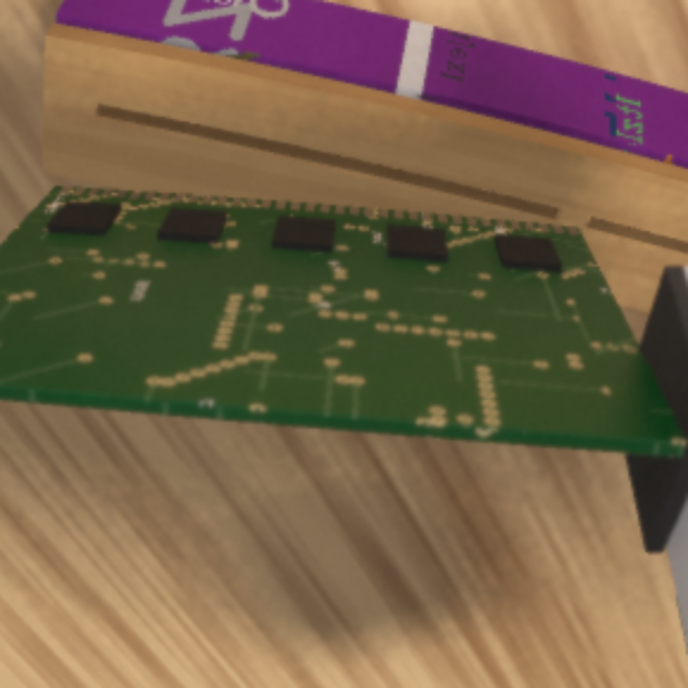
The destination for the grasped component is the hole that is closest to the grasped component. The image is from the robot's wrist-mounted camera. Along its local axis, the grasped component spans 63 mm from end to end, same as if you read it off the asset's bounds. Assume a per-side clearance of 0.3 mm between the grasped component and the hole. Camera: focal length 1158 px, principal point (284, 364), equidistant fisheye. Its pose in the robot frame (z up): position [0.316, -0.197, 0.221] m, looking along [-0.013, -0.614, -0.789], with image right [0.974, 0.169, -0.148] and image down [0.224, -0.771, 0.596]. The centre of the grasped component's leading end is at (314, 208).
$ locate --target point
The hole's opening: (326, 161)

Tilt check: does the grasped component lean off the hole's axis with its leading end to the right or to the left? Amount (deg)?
left, 1°

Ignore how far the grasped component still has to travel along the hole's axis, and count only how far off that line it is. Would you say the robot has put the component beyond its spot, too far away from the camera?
No

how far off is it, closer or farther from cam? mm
closer, 6 mm

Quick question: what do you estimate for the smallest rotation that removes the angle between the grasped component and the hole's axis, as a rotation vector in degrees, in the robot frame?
[22, -2, 0]

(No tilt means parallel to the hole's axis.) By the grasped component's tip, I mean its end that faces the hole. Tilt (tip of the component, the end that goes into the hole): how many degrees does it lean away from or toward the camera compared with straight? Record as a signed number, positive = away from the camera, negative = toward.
22°

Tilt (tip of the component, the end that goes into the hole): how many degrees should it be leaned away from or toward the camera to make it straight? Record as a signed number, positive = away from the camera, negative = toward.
-22°

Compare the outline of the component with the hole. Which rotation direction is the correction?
Clockwise

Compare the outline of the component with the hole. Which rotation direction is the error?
Counterclockwise
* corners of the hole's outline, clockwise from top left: (102, 107), (552, 209), (548, 220), (101, 118)
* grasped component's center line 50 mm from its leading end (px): (288, 357)
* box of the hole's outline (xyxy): [101, 107, 552, 220]
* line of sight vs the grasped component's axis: 17°
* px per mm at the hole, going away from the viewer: 5.2
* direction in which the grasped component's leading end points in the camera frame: [0.08, -0.41, 0.91]
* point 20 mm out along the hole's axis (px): (305, 242)
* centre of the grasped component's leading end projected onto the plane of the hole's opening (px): (335, 128)
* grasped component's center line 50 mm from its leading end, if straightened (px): (243, 494)
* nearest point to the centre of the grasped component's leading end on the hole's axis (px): (305, 242)
